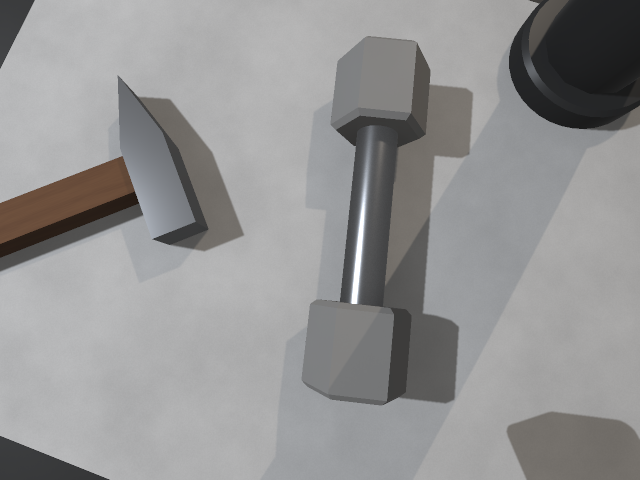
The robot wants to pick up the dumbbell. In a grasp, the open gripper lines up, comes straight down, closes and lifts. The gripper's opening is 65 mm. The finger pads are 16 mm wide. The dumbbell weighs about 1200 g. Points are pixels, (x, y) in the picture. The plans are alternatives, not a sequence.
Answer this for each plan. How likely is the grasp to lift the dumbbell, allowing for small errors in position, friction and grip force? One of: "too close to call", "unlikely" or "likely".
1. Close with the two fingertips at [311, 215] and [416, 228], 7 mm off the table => likely
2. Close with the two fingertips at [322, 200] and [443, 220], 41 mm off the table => unlikely
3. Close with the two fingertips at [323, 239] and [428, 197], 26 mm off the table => unlikely
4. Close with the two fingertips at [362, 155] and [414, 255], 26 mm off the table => unlikely
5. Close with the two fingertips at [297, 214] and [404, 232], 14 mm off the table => likely
